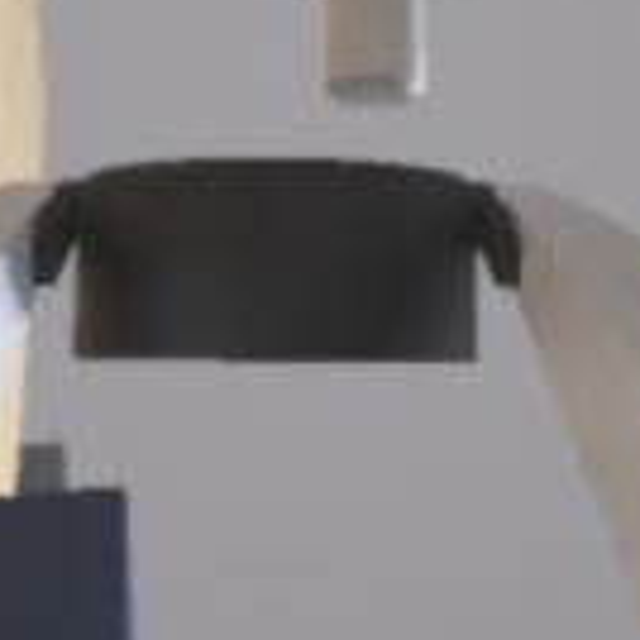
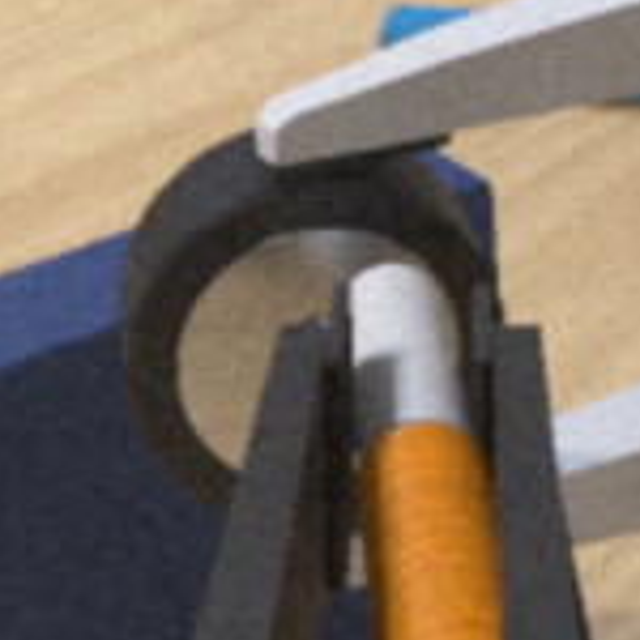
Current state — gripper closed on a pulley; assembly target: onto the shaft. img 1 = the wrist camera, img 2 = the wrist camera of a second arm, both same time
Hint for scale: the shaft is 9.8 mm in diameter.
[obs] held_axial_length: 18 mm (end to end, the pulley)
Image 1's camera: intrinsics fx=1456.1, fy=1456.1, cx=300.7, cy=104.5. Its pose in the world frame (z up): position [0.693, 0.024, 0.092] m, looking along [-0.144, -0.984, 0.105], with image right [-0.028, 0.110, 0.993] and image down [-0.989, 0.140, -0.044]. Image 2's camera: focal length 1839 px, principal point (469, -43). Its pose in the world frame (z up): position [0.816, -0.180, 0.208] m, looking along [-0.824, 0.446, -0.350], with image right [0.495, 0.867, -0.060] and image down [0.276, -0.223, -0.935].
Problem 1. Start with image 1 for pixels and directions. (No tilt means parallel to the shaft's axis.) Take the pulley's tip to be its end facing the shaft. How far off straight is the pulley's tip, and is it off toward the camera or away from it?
5°, toward the camera

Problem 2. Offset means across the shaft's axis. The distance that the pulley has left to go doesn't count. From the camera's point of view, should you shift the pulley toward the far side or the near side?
The near side
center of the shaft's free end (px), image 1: (373, 99)
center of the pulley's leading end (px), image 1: (277, 181)
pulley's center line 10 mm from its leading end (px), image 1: (276, 282)
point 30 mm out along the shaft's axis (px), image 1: (376, 415)
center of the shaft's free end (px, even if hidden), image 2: (389, 305)
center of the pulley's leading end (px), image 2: (320, 361)
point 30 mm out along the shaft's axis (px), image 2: (367, 185)
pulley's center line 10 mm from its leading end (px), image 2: (308, 317)
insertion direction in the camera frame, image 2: [0.12, 0.27, -0.95]
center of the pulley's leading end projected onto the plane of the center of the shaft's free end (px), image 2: (324, 394)
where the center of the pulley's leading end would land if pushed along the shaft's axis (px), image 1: (277, 114)

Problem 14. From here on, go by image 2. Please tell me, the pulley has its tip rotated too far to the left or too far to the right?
Too far to the right.
